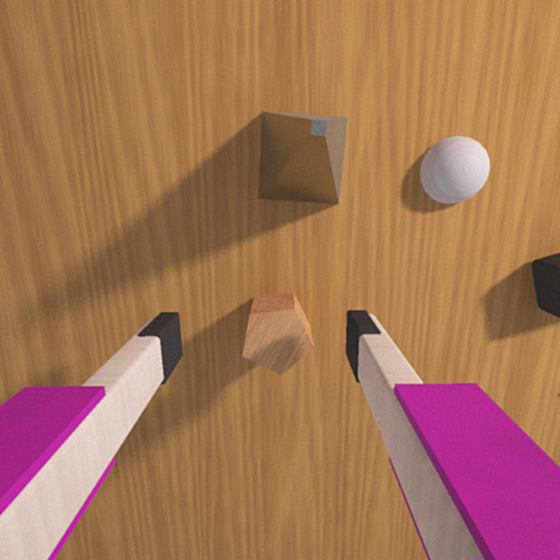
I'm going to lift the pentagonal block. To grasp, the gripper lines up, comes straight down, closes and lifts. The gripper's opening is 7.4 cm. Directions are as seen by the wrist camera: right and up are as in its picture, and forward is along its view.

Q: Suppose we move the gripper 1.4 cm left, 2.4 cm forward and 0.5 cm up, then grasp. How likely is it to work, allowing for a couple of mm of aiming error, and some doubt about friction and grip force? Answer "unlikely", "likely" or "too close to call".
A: too close to call

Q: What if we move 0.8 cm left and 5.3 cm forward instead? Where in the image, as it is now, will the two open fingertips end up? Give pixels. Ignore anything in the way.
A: (192, 320) and (316, 319)
